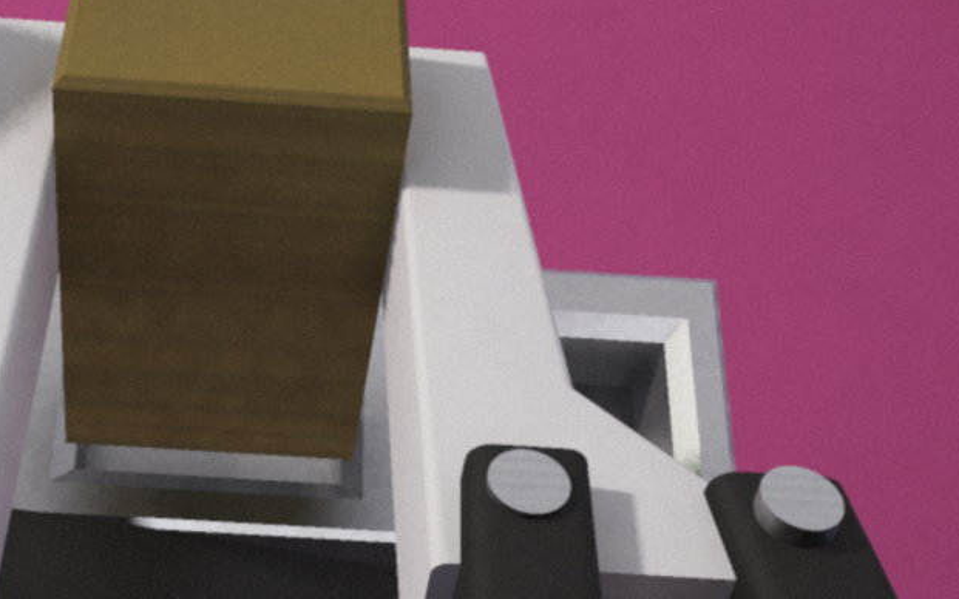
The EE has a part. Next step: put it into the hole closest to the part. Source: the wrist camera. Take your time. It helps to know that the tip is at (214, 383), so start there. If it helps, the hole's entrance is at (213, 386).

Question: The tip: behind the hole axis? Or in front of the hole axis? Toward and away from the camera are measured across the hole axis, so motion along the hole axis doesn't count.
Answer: In front
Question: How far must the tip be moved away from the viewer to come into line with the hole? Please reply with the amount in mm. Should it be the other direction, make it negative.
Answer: 4.4
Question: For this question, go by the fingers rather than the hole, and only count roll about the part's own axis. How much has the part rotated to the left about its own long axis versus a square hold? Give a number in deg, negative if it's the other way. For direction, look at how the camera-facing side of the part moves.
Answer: 0
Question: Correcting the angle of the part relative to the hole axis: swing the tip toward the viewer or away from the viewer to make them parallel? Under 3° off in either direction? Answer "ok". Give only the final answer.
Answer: Away
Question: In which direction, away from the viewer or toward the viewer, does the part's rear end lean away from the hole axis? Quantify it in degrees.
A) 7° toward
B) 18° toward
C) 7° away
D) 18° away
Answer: D
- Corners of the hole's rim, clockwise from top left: (91, 298), (345, 315), (342, 478), (72, 462)
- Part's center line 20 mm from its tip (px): (224, 230)
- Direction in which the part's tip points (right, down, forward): [-0.07, 0.73, 0.68]
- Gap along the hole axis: 12.6 mm
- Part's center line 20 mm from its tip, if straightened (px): (220, 294)
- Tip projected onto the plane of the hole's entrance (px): (211, 429)
